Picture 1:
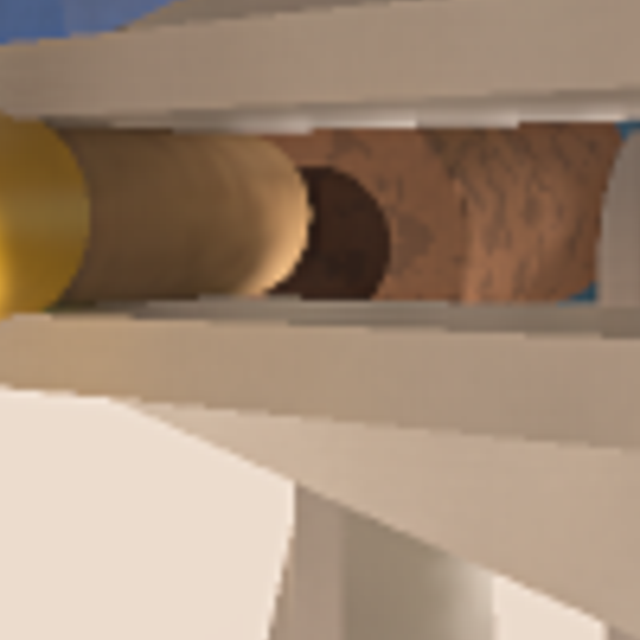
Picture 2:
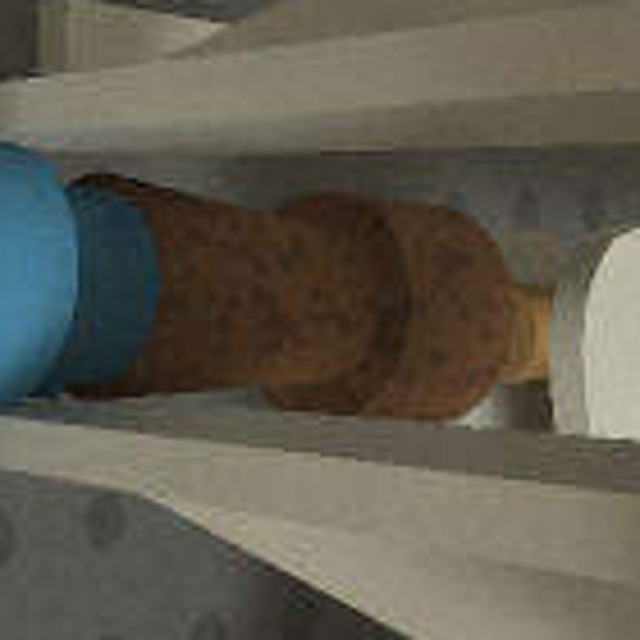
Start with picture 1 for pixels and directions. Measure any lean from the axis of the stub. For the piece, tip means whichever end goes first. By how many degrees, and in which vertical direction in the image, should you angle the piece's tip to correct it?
5° up
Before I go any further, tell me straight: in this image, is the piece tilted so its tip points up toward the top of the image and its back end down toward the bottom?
No
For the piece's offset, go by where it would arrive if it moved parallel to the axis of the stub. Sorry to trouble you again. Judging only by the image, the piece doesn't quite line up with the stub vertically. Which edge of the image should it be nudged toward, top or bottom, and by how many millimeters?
Top, 2 mm
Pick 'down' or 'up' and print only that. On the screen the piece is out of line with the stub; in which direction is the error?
down
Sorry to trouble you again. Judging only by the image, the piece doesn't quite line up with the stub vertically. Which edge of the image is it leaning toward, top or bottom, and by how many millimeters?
Bottom, 2 mm
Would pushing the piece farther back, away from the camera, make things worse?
Yes
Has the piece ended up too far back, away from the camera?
Yes
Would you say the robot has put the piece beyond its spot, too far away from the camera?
Yes
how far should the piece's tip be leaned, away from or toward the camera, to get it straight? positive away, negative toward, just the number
+3°
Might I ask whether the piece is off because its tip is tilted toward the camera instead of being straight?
Yes
